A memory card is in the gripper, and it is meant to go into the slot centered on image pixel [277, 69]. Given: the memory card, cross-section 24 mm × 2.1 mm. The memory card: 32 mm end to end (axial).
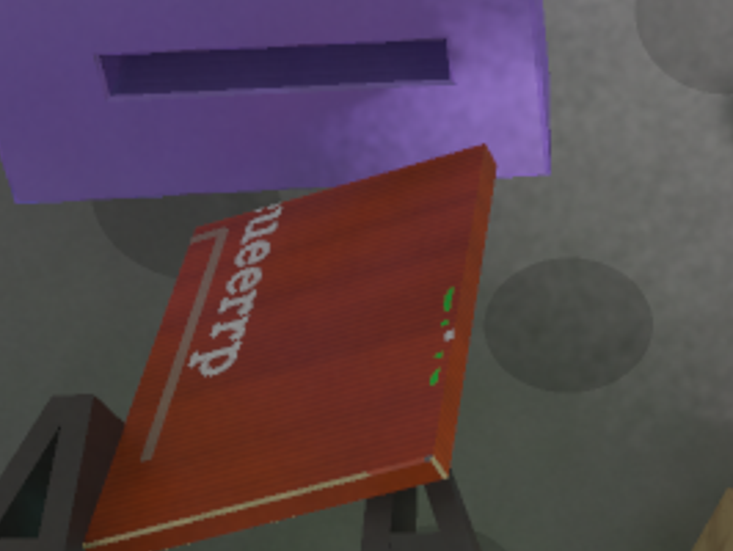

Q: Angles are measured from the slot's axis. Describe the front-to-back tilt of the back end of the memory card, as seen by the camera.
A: Leaning away from the camera

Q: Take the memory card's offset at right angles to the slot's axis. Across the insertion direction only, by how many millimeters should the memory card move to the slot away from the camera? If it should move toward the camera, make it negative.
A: -6 mm

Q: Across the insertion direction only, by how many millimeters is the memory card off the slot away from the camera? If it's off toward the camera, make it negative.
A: +6 mm

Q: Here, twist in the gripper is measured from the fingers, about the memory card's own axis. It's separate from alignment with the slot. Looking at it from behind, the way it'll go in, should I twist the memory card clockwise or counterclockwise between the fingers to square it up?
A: clockwise

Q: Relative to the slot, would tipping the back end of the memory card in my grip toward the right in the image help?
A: Yes

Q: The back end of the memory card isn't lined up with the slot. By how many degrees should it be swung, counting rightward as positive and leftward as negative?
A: +3°

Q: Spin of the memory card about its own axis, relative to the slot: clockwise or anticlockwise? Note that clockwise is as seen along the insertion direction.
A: anticlockwise

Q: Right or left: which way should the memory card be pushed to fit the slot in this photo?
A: It should be pushed to the left.

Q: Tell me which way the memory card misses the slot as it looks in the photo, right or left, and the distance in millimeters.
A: Right, 7 millimeters

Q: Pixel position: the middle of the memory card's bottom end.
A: (345, 195)

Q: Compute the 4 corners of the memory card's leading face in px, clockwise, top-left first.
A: (196, 226), (485, 141), (497, 163), (210, 246)

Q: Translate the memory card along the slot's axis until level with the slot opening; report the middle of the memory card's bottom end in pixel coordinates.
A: (352, 155)
